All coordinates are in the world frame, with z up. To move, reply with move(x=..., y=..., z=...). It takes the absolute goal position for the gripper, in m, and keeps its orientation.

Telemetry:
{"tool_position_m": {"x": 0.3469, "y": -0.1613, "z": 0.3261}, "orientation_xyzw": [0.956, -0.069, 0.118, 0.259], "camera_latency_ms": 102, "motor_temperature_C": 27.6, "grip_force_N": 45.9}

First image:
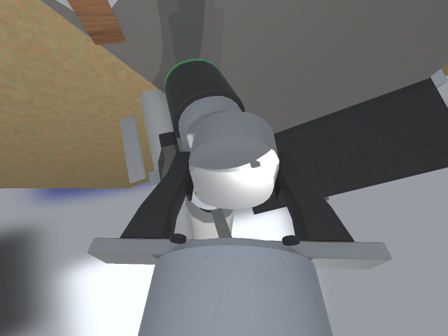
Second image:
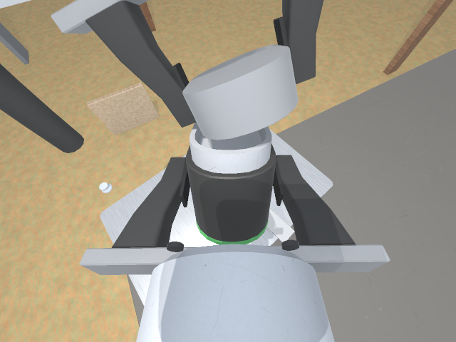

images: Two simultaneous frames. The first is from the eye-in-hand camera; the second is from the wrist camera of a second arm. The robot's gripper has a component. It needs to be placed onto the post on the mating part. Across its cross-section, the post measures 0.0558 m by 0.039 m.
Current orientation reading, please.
[0.956, -0.069, 0.118, 0.259]
